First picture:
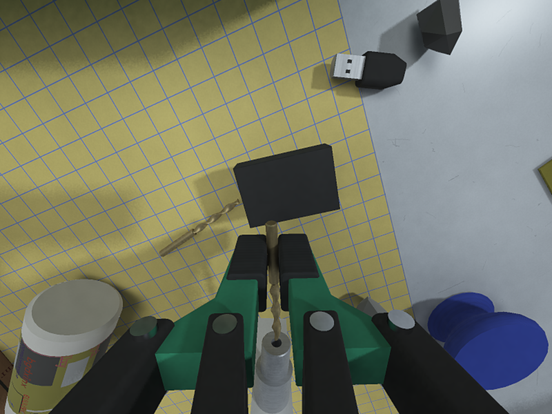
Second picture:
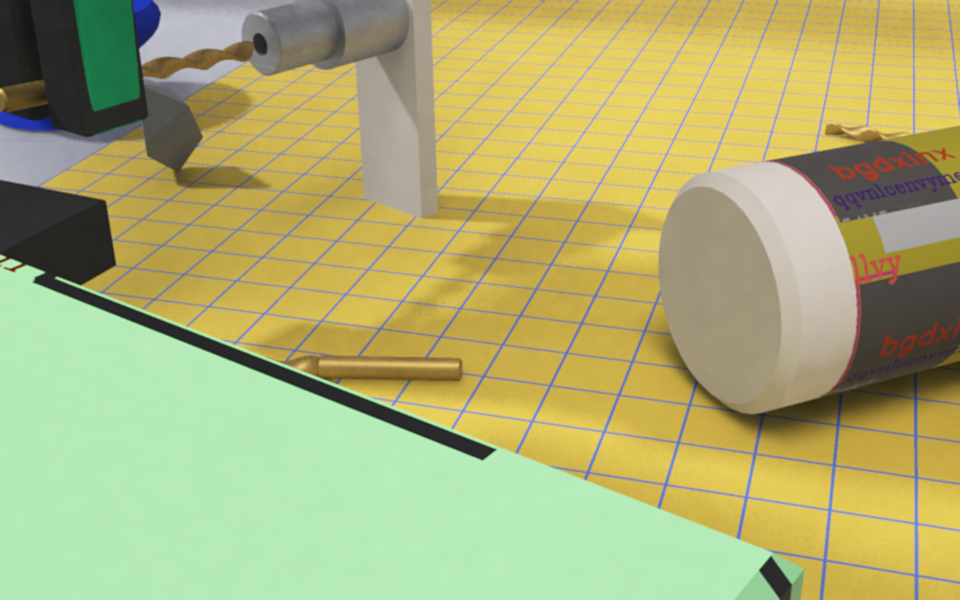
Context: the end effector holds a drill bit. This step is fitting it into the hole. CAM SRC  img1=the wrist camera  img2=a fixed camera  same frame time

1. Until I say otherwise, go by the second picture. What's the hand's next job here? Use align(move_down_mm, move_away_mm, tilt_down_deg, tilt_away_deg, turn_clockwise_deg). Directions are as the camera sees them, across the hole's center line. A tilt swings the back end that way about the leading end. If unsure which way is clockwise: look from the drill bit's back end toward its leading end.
align(-0.6, -0.2, 2, 7, 0)
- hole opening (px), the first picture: (276,342)
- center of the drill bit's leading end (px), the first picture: (276,336)
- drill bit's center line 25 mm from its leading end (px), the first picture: (274,291)
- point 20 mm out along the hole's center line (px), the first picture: (279,304)
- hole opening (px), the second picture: (260,44)
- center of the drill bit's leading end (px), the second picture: (250,50)
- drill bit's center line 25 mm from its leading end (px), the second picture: (145,71)
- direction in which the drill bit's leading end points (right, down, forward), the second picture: [0.60, -0.30, 0.75]
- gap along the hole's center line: 2.5 mm
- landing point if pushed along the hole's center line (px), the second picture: (260,47)
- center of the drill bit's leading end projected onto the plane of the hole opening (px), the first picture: (276,341)
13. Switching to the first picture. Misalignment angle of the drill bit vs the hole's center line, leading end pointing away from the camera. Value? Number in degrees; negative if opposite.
5.0
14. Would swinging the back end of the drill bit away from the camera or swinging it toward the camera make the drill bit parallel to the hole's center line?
away
